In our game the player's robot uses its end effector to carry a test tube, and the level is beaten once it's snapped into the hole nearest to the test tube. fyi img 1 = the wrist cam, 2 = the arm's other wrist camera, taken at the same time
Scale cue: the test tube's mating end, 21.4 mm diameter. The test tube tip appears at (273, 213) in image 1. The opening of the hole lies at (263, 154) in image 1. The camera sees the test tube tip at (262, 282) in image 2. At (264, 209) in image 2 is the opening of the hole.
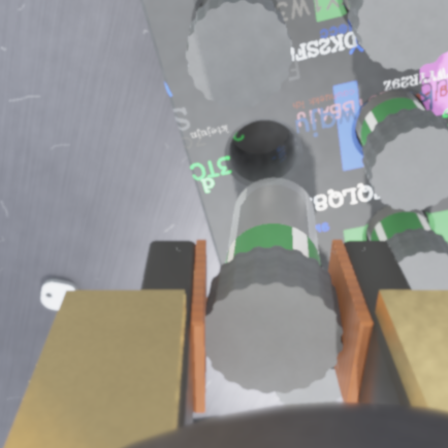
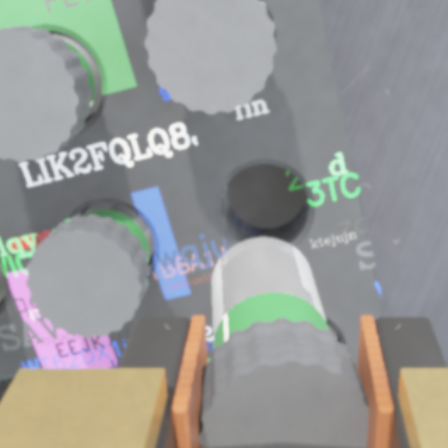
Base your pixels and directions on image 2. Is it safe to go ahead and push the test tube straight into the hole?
No. Tilt the test tube's rear end 5° to the left and 6° toward the top of the picture, pivoting on its leading end. Shift the test tube 4.5 mm toward the top of the picture. Then push it straight in.
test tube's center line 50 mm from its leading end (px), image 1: (271, 325)
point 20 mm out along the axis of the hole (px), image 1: (267, 183)
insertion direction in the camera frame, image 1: [0.00, -0.61, 0.80]
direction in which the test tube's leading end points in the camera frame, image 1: [0.09, -0.52, 0.85]
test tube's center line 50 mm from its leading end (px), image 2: (284, 417)
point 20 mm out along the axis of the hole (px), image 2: (263, 230)
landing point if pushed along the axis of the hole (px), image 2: (265, 226)
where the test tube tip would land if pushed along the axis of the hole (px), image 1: (263, 142)

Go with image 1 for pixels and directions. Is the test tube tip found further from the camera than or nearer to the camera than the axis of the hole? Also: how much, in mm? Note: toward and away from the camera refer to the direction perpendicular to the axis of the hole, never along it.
nearer, 4.4 mm

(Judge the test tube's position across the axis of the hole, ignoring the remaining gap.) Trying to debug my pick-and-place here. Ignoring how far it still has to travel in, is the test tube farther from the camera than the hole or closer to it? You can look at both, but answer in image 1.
Closer

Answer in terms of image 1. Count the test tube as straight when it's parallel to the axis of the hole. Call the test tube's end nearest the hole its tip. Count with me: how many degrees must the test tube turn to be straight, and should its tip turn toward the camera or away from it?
7 degrees, toward the camera.

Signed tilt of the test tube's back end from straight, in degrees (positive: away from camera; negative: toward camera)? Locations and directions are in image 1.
-7°
